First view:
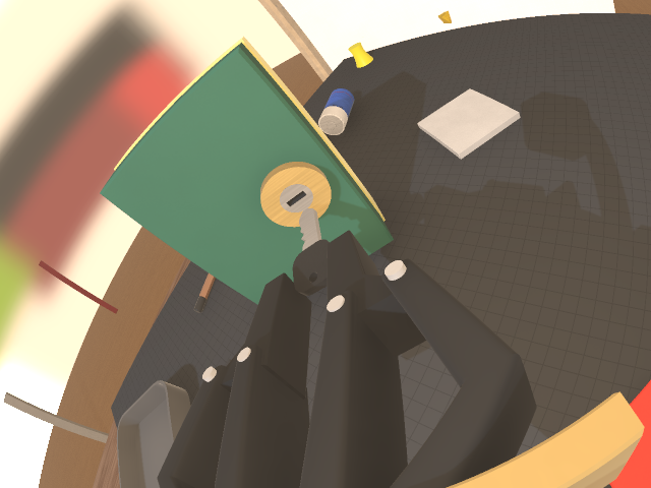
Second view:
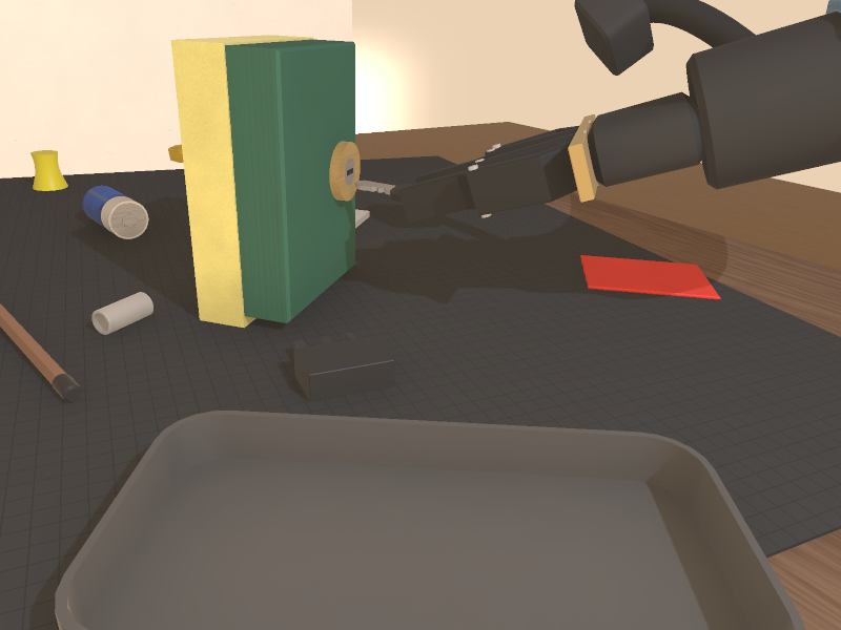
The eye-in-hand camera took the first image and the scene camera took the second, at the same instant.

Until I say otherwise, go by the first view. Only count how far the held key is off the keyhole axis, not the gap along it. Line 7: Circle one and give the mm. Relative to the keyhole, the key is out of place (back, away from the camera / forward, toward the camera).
Back, away from the camera, 5.5 mm

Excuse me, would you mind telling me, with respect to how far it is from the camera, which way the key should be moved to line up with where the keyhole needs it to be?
Nearer the camera

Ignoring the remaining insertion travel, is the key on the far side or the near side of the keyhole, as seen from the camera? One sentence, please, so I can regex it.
It is on the far side.

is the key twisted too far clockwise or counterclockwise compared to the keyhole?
counterclockwise

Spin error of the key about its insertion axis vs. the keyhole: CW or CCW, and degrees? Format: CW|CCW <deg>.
CCW 6

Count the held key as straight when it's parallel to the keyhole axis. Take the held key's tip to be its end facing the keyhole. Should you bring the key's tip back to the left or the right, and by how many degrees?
The left, 5°

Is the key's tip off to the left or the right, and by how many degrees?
The right, 5°

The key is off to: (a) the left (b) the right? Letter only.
b

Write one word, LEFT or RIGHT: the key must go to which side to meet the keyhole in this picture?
LEFT

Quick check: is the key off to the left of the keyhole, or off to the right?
It's off to the right.

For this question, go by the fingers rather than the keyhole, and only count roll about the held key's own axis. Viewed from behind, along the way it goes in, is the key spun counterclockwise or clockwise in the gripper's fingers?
counterclockwise

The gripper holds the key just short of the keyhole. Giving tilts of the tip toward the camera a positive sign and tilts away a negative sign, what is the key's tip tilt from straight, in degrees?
+4°

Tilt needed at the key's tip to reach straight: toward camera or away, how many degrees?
Away, 4°

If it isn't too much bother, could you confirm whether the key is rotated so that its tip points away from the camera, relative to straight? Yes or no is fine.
No
